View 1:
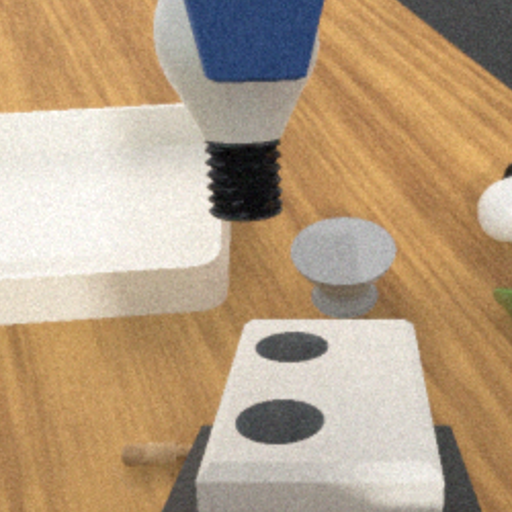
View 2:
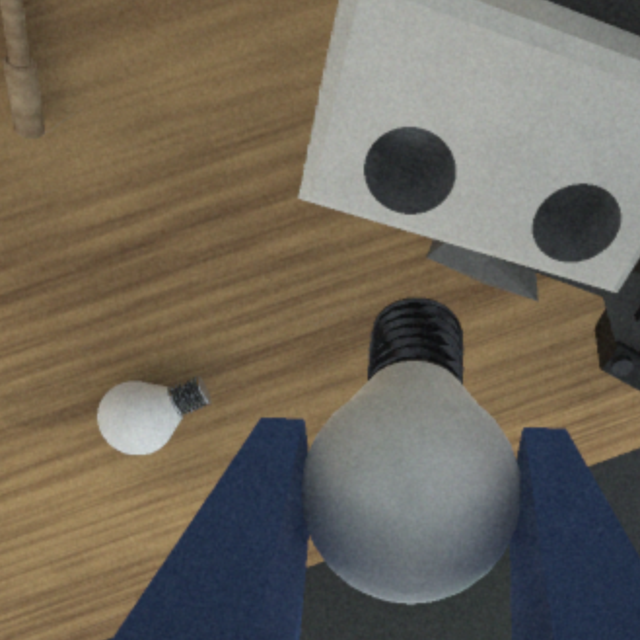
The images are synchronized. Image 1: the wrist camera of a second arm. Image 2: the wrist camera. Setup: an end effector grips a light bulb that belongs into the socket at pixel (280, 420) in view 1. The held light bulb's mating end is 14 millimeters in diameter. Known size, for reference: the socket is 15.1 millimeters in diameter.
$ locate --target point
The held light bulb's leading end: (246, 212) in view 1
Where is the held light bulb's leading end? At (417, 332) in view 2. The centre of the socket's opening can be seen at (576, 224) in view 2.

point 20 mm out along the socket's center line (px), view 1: (276, 310)
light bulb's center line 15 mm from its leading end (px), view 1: (242, 130)
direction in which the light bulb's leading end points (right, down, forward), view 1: [0.00, 0.93, 0.37]
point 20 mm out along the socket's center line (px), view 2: (588, 299)
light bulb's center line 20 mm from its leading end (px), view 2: (413, 430)
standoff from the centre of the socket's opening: 29 mm
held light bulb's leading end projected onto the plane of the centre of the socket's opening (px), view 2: (421, 219)
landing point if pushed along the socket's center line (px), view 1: (253, 355)
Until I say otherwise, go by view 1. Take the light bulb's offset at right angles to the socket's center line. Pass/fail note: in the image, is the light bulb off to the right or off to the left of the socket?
Off to the left
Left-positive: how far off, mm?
4 mm
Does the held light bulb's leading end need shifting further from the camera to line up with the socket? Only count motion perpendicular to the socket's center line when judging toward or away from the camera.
no
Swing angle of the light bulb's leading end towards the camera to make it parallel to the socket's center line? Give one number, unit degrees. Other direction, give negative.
0
